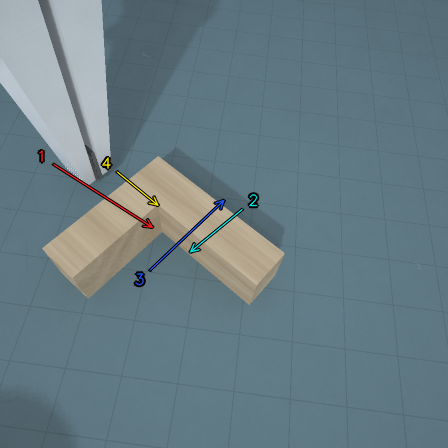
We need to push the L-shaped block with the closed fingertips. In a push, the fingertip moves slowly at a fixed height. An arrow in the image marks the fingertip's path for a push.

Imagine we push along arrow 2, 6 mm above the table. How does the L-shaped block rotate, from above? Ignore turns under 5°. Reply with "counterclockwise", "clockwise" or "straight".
clockwise
